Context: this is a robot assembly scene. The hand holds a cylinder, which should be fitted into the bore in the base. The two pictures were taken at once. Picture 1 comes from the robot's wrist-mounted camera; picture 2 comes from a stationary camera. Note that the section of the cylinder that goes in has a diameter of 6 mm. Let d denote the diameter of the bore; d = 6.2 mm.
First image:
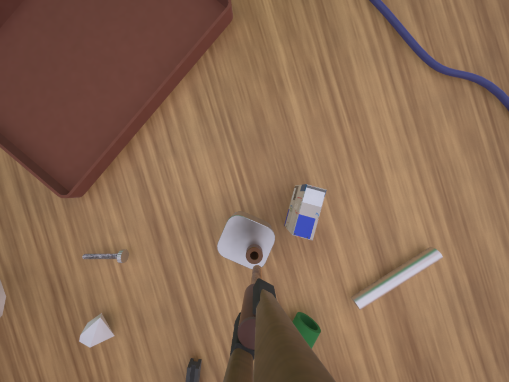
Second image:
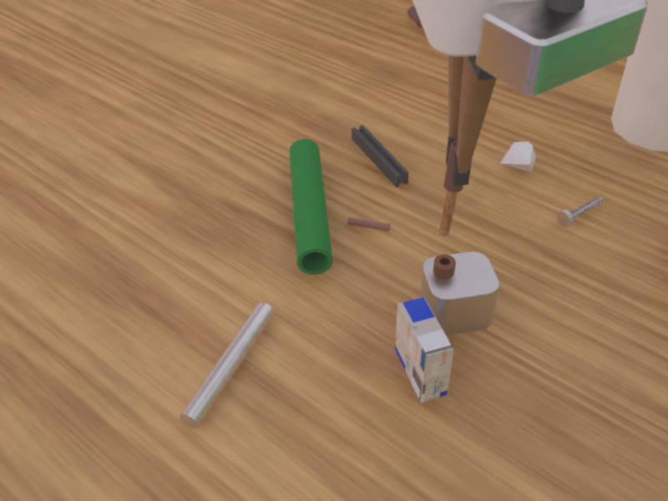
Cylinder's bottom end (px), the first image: [257, 269]
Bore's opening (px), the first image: [254, 255]
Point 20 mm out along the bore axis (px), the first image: [254, 265]
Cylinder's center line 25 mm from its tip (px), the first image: [256, 286]
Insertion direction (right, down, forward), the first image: [0.00, 0.00, 1.00]
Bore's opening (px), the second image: [445, 261]
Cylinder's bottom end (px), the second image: [444, 232]
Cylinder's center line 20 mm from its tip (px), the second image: [449, 206]
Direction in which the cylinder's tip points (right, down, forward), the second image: [-0.04, 0.71, 0.71]
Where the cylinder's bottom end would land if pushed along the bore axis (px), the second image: [440, 260]
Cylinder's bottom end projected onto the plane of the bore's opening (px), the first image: [256, 257]
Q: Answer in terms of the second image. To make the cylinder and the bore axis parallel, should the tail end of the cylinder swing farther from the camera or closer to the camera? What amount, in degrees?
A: 1° farther
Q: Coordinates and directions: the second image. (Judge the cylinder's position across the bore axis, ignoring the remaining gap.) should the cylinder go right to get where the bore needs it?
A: yes
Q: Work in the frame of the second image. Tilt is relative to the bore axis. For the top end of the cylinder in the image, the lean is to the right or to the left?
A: right
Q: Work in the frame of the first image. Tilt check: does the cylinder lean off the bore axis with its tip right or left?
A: Right
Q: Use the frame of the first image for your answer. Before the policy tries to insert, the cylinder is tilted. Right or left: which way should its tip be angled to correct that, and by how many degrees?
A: Left, 2 degrees
